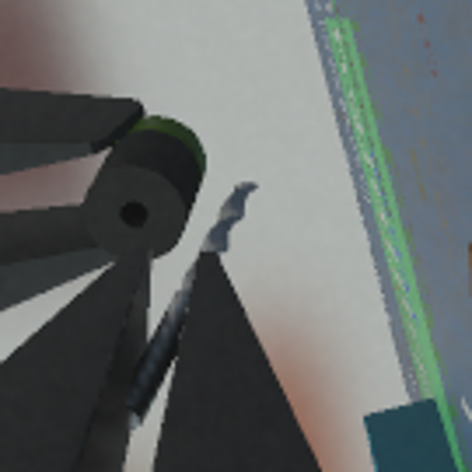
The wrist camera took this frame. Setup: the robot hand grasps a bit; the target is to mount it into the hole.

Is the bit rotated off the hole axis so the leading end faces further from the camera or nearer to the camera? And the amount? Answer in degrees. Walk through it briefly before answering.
If it were straight, the bit would be seen about 25° from end-on
It's seen about 31° from end-on
Its back end leans 31 - 25 = 6° further from the camera, so its leading end points nearer to the camera
So: nearer, 6 deg

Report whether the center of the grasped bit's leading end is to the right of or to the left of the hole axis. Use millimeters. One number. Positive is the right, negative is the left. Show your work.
Leading end at [245, 187], hole at [134, 214]
Gap along the axis ≈ 0.4 mm
Pushed straight in, it lands at [246, 186]
Its miss has a component of 94.4 px to the right
Scale that way ≈ 6.5 px/mm
Offset = 94.4 / 6.5 = 14.5 mm
So: 14.5

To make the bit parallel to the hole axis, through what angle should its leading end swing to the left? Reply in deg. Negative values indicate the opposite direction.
5

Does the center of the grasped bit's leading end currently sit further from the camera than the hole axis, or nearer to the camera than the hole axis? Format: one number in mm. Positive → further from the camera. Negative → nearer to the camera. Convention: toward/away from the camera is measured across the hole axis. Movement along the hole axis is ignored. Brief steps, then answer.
Leading end at [245, 187], hole at [134, 214]
Gap along the axis ≈ 0.4 mm
Pushed straight in, it lands at [246, 186]
Its miss has a component of 66.8 px nearer to the camera
Scale that way ≈ 5.85 px/mm
Offset = 66.8 / 5.85 = 11.4 mm
So: -11.4

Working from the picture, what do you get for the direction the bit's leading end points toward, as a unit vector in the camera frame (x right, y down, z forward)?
[0.26, -0.50, 0.83]
